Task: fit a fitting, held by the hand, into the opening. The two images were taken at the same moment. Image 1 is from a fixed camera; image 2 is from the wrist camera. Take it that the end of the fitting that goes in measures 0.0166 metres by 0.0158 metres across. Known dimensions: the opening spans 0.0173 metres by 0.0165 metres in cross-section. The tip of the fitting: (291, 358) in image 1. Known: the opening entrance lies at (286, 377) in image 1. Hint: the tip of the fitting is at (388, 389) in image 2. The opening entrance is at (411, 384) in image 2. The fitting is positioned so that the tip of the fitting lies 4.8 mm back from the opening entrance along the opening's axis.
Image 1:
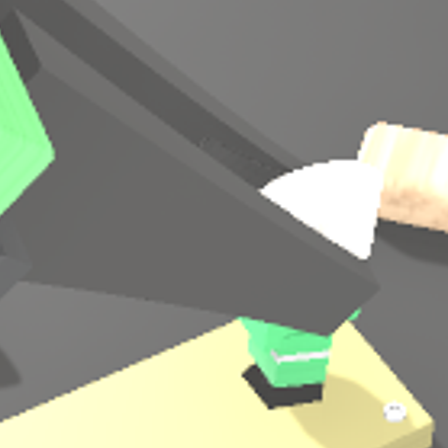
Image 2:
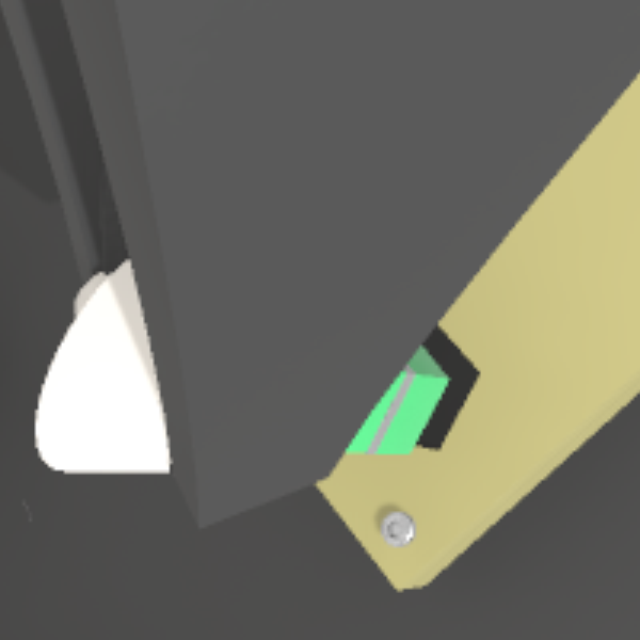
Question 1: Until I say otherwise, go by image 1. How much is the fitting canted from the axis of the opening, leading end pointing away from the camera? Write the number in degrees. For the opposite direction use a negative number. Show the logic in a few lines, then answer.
If it were straight, the fitting would be seen about 41° from end-on
It's seen about 40° from end-on
Its rear end leans 41 - 40 = 1° closer to the camera, so its leading end points farther from the camera
Answer: +1
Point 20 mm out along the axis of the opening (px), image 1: (288, 309)
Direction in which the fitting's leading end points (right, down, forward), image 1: [-0.11, 0.64, 0.76]
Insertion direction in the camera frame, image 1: [-0.04, 0.66, 0.75]
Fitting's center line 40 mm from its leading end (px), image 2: (164, 365)
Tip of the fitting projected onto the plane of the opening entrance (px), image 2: (406, 391)
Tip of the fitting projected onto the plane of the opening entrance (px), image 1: (290, 374)
